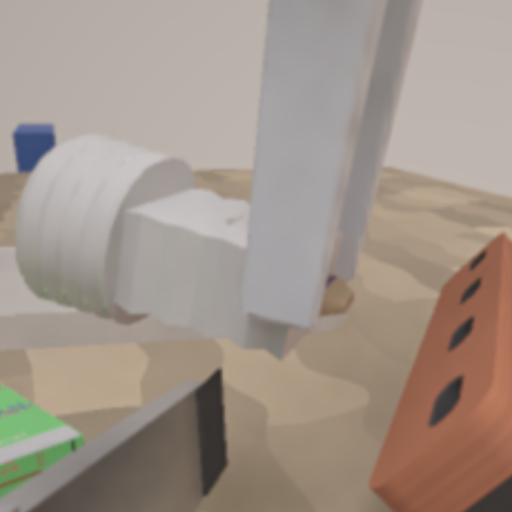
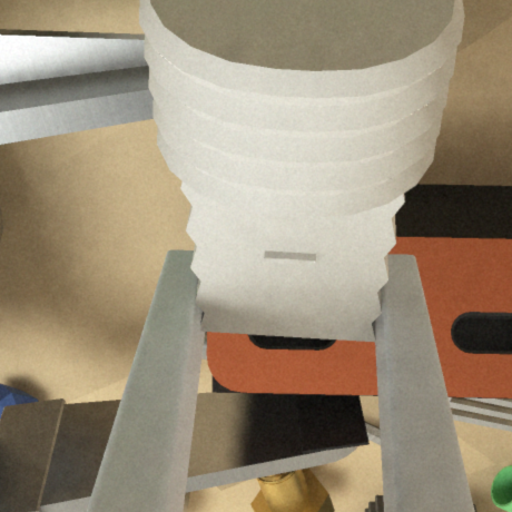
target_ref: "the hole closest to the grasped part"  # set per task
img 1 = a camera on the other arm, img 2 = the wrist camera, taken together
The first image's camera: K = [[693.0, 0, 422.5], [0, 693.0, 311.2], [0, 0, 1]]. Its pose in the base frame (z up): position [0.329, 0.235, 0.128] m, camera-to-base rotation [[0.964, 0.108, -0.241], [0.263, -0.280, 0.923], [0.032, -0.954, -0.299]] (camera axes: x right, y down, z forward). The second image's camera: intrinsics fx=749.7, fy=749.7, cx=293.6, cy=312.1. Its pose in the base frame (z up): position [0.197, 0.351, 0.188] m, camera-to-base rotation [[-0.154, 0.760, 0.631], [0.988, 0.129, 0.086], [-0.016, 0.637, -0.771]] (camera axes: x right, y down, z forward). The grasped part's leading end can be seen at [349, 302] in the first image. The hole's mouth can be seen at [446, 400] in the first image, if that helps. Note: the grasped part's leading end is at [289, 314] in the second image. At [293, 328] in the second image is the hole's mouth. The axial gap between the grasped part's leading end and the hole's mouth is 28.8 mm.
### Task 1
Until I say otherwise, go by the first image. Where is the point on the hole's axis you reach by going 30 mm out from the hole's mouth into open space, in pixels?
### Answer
[346, 297]

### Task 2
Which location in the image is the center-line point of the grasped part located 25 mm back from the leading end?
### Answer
[234, 266]

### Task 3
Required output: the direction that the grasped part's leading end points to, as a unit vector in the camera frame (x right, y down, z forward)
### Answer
[0.95, 0.30, -0.05]

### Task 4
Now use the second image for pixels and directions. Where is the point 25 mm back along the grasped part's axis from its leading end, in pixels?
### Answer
[293, 213]

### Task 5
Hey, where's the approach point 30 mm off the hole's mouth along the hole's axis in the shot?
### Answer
[292, 314]

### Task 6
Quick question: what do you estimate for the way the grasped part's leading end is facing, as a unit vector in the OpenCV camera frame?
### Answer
[-0.03, 0.60, 0.80]

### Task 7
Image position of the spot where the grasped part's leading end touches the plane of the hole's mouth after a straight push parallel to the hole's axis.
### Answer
[290, 328]

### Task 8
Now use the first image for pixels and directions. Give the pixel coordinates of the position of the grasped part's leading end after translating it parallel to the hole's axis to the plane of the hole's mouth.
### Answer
[445, 401]

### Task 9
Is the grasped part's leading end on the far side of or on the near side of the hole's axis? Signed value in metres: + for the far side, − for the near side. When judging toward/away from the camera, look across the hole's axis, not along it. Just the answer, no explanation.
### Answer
0.000

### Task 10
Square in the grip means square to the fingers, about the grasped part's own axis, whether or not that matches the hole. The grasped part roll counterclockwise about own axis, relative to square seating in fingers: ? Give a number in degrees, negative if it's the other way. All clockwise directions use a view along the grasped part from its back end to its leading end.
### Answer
-2

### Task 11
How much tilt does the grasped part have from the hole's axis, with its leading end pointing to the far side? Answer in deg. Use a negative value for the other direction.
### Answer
-13

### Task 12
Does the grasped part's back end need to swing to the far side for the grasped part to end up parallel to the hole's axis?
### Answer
No

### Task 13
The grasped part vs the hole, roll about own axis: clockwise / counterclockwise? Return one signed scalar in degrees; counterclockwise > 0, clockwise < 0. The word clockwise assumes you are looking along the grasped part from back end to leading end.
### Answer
-2

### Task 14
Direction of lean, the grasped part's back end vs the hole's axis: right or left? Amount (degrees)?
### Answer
Left, 28 degrees

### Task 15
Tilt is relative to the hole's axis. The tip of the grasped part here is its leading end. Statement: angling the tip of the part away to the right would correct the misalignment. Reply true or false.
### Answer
false
